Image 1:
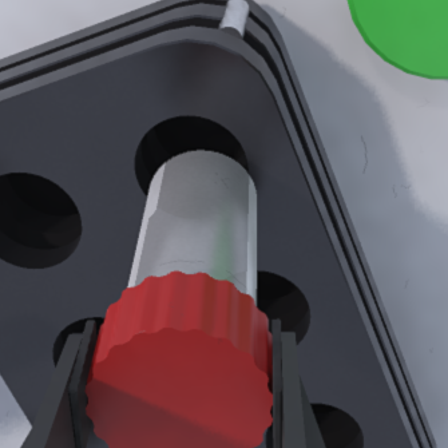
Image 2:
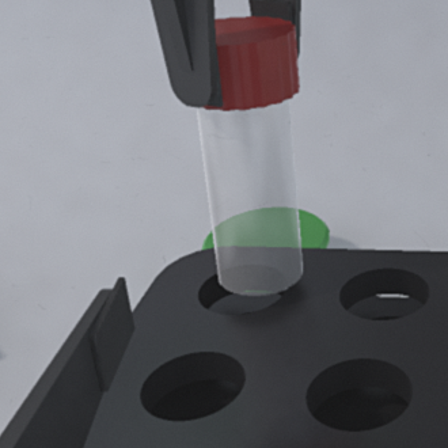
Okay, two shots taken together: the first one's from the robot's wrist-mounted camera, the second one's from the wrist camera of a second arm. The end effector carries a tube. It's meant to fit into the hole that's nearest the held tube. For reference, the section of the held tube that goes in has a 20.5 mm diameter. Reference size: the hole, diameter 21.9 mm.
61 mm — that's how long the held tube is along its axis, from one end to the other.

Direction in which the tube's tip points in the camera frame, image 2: [0.03, 0.91, 0.42]
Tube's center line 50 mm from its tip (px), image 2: (240, 79)
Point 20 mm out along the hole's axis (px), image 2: (230, 218)
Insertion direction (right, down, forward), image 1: [0.06, -0.48, 0.88]
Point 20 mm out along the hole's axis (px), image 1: (177, 218)
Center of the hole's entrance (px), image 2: (242, 288)
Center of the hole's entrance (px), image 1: (191, 168)
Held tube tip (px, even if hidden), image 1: (203, 197)
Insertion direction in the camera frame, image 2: [0.06, 0.88, 0.47]
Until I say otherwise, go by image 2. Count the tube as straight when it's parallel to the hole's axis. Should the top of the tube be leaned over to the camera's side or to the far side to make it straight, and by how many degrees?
To the camera's side, 2.4 degrees.
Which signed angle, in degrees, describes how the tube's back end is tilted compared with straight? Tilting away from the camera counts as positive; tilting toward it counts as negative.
+2.4°
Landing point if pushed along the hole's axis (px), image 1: (204, 189)
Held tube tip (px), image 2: (261, 276)
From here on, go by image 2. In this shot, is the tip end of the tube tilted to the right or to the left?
It's tilted to the left.
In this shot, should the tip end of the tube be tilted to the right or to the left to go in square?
It should be tilted to the right.
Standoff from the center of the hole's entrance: 3.2 mm
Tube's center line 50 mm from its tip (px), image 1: (185, 356)
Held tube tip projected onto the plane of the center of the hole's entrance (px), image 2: (263, 287)
